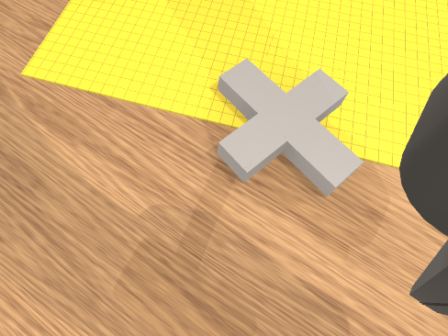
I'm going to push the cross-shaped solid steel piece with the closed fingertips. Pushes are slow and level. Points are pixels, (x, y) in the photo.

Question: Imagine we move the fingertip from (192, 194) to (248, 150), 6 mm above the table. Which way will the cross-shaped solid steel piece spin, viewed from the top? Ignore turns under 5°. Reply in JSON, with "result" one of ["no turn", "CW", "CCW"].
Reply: {"result": "no turn"}

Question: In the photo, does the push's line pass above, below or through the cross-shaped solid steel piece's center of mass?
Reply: Through it

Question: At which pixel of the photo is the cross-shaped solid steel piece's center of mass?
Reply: (283, 122)

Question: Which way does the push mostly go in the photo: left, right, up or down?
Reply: right
